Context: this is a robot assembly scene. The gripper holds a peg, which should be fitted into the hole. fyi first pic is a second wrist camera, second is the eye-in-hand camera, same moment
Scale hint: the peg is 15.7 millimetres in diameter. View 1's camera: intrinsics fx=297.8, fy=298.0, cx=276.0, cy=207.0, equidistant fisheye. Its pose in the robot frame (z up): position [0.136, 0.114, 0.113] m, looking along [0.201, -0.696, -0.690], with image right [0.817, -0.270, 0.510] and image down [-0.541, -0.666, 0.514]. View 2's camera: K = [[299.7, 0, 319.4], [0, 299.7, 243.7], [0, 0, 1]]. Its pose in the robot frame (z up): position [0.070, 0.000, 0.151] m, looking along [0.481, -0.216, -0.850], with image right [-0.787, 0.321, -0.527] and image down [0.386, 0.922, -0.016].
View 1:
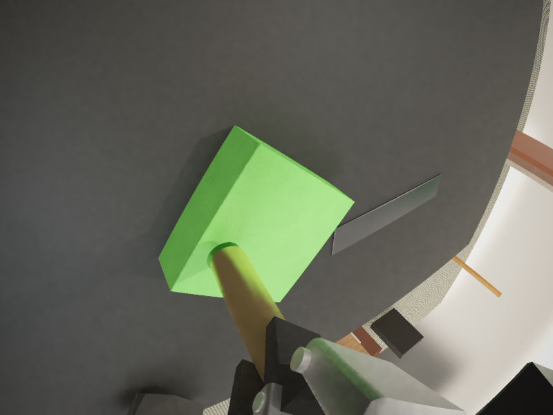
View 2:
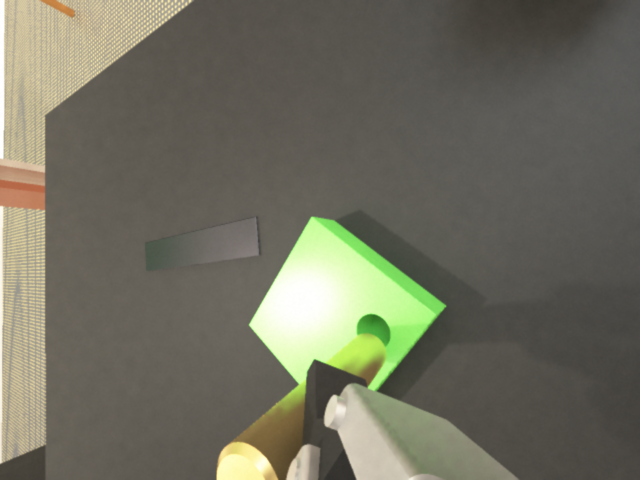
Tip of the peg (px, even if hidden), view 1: (227, 259)
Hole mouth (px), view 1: (224, 256)
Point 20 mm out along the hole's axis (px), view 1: (243, 288)
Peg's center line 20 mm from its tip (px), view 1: (244, 293)
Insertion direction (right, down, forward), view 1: [-0.51, -0.51, 0.69]
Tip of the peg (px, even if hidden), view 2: (369, 350)
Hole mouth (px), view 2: (372, 332)
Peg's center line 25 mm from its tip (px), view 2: (347, 374)
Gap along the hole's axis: 8 mm
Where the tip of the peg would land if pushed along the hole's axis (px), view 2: (375, 346)
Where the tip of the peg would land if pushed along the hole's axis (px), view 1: (220, 247)
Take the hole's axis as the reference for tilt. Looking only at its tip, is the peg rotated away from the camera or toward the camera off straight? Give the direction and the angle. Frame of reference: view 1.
Away from the camera, 3°
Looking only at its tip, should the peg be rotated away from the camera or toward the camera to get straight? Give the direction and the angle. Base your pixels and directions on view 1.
Toward the camera, 3°
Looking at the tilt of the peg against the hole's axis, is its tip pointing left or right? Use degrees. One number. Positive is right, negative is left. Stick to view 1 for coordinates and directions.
+4
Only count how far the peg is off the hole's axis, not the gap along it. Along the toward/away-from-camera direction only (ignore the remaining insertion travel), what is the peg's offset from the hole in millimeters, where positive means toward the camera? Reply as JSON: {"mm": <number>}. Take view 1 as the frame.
{"mm": 6}
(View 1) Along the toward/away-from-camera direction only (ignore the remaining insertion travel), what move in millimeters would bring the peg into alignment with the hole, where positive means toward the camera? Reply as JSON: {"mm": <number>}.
{"mm": -6}
